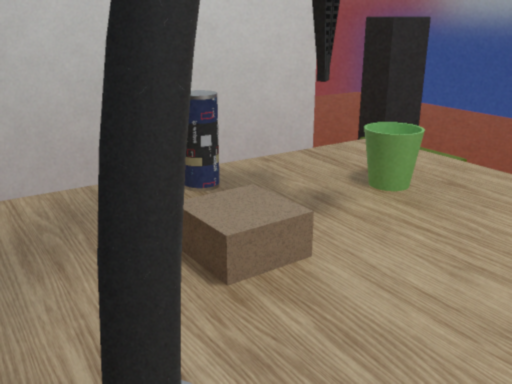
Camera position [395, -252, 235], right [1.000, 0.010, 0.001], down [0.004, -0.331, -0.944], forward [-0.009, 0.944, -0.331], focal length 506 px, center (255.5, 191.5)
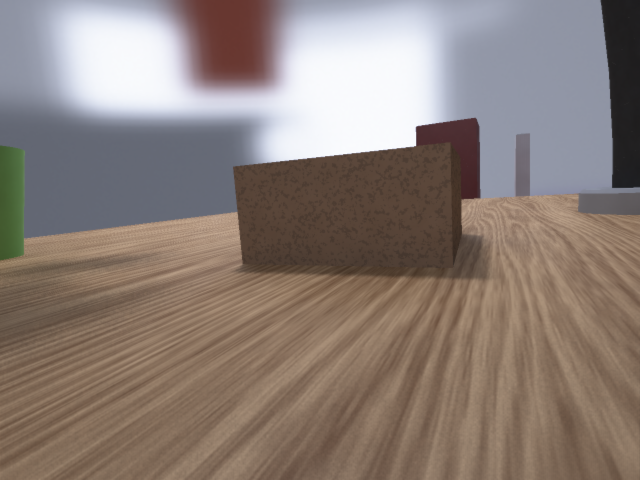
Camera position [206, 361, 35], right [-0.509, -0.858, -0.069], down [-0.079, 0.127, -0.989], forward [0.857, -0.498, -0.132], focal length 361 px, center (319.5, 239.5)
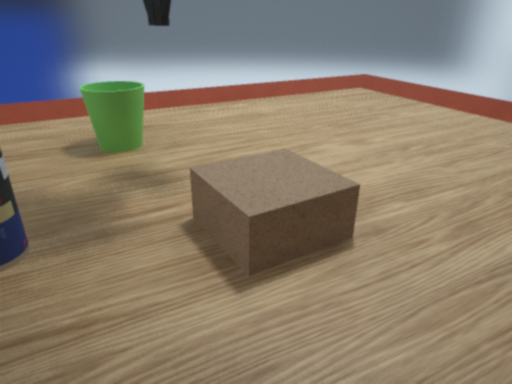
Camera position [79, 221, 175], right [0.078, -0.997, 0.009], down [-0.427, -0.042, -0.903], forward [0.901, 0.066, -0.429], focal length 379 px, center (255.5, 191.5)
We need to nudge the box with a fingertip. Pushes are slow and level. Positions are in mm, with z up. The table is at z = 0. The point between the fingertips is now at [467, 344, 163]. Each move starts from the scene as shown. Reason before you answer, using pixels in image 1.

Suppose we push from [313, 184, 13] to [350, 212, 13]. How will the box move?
Center of mass: [241, 229]
Path: [174, 259] to [215, 247]
The line of the push goes through the center of mass.
That leaves almost no lever to turn it.
Answer: It slides along with almost no turn.

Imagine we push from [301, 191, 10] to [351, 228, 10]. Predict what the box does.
Center of mass: [241, 229]
Path: [163, 259] to [218, 243]
Looking along the push, its line passes 13 mm left of the center of mass.
Pushing on the left turns it clockwise.
Answer: It slides, and turns clockwise by about 15° (seen from above).

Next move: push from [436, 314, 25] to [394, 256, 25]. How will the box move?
Center of mass: [241, 229]
Path: [295, 201] to [259, 220]
The line of the push goes through the center of mass.
That leaves almost no lever to turn it.
Answer: It slides along with almost no turn.

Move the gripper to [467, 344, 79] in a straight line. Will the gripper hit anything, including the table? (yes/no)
Path of the gripper's tip: [323, 80] to [319, 151]
Height above the table: 163 mm to 79 mm
Nothing is in the way.
Answer: no

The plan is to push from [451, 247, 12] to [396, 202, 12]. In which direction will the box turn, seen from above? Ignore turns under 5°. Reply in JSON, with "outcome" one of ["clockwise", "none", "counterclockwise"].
Center of mass: [241, 229]
Path: [312, 234] to [261, 252]
Looking along the push, its line passes 35 mm left of the center of mass.
Pushing on the left turns it clockwise.
Answer: {"outcome": "clockwise"}

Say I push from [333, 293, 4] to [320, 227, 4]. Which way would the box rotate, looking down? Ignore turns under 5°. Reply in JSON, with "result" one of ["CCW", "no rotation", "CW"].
Center of mass: [241, 229]
Path: [207, 223] to [189, 248]
Looking along the push, its line passes 54 mm right of the center of mass.
Pushing on the right turns it counterclockwise.
Answer: {"result": "CCW"}
